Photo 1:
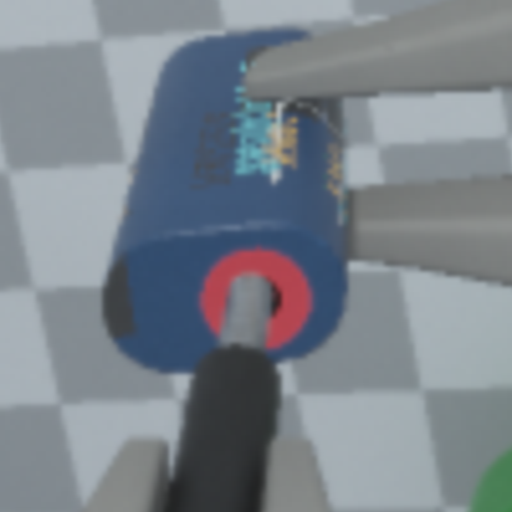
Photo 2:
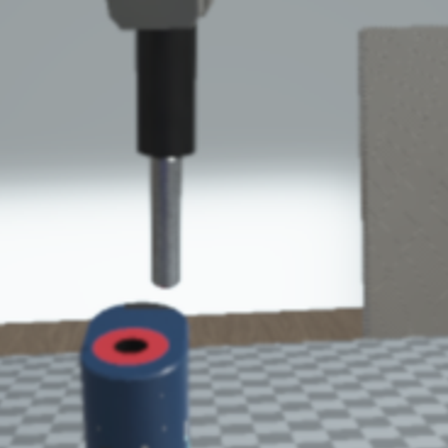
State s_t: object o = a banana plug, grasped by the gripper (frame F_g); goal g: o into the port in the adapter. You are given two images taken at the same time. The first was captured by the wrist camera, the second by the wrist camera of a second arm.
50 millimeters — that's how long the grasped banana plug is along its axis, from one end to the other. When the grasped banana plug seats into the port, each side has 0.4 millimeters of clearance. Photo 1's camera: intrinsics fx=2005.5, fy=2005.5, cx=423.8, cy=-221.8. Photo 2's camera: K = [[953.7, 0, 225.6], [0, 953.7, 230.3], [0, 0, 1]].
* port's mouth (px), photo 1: (256, 299)
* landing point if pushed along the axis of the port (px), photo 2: (167, 347)
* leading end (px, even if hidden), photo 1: (250, 292)
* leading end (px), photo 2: (165, 285)
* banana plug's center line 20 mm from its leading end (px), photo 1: (234, 399)
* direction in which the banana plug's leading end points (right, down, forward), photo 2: [-0.02, 0.94, 0.35]

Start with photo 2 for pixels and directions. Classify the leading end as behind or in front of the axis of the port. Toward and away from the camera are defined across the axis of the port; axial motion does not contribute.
in front
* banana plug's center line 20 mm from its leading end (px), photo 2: (166, 134)
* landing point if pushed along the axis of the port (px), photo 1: (254, 249)
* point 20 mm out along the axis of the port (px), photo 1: (247, 405)
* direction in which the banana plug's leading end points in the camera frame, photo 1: [-0.02, -0.16, 0.99]
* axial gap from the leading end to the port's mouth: 9.1 mm

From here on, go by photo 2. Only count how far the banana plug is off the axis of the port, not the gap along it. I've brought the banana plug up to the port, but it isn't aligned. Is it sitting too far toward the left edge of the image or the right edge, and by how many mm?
The right edge, 4.8 mm

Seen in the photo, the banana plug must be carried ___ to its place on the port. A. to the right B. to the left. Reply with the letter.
B
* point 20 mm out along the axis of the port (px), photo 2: (125, 204)
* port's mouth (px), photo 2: (130, 346)

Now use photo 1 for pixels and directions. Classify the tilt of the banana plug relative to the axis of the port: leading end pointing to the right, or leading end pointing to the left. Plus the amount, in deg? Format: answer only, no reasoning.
1 deg right

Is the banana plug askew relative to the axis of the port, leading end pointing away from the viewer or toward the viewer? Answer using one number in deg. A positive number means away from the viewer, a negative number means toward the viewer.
1
